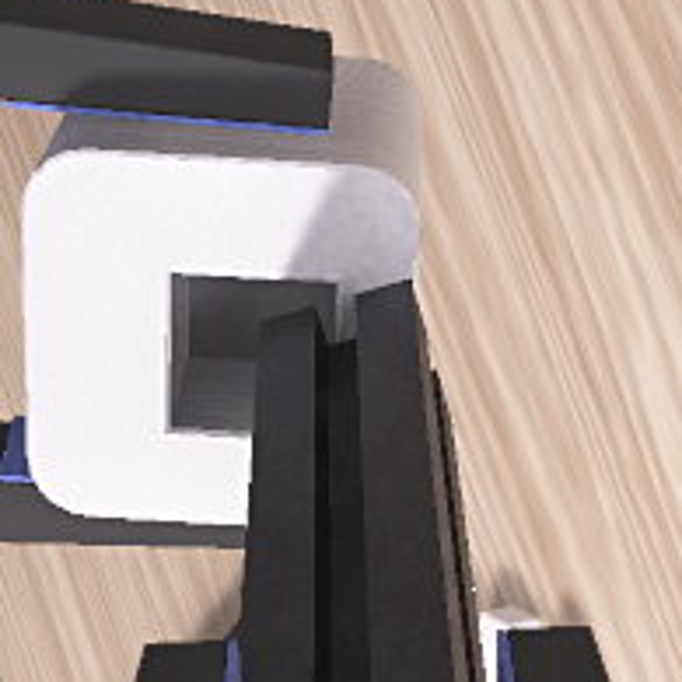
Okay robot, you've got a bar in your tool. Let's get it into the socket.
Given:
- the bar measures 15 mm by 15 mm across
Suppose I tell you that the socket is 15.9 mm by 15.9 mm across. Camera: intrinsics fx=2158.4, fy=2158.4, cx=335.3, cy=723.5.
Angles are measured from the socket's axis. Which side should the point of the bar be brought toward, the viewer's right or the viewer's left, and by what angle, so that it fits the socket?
The viewer's right, 2°

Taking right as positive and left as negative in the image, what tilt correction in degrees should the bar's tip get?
2°

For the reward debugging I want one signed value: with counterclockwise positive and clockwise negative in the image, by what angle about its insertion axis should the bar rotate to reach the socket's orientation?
-19°
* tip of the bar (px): (357, 371)
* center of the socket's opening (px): (251, 358)
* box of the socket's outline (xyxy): [169, 274, 337, 439]
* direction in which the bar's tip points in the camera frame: [-0.01, -0.51, 0.86]
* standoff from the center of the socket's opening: 0.9 mm
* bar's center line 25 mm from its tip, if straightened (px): (349, 476)
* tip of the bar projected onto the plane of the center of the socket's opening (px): (357, 367)
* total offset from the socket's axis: 10.3 mm
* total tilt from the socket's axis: 2°
